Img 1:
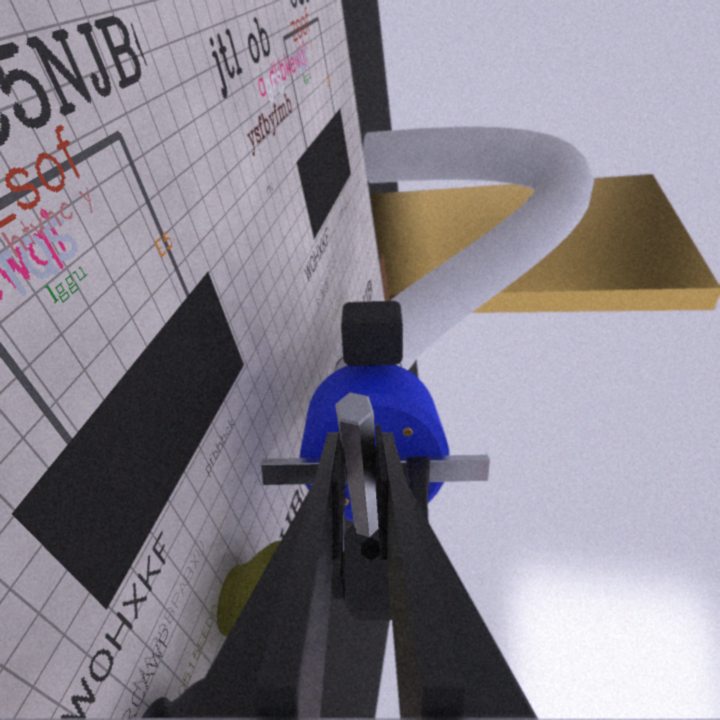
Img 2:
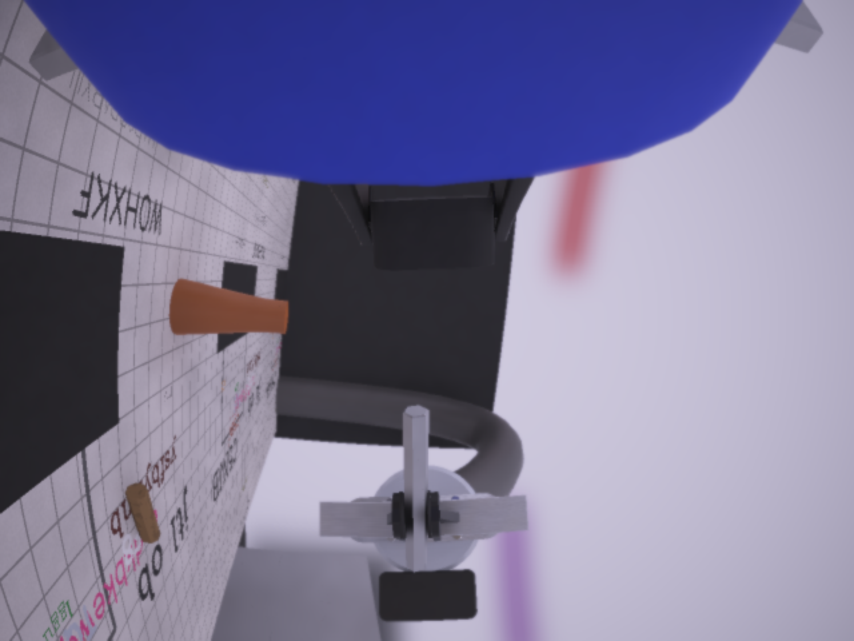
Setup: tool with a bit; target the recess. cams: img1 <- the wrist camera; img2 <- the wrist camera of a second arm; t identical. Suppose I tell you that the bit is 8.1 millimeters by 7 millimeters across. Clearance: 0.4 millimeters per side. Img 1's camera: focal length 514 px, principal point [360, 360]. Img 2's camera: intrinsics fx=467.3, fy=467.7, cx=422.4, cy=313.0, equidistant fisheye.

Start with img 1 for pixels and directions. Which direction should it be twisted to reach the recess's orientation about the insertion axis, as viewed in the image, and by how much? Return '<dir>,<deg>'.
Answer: clockwise,12
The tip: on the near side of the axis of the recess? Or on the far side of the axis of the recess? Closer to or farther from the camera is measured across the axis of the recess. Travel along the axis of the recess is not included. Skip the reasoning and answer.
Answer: Near side
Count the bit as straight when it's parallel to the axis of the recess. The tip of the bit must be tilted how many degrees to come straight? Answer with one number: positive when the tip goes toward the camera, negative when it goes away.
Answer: +2°
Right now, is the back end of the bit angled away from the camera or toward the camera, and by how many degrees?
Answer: Toward the camera, 2 degrees
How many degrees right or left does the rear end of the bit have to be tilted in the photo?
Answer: 3° right.
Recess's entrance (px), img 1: [370, 548]
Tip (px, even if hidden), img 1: [366, 524]
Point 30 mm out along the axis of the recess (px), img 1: [372, 518]
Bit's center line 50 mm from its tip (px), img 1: [358, 448]
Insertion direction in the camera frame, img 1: [0.00, 0.63, 0.78]
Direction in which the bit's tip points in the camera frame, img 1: [0.05, 0.60, 0.80]
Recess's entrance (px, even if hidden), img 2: [415, 263]
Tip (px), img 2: [415, 410]
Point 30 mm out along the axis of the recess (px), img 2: [421, 373]
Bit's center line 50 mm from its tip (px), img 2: [416, 532]
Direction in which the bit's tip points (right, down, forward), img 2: [0.00, -0.96, -0.29]
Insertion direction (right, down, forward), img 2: [-0.04, -0.96, -0.26]
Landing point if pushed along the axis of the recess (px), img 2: [407, 258]
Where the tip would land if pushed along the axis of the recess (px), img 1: [365, 570]
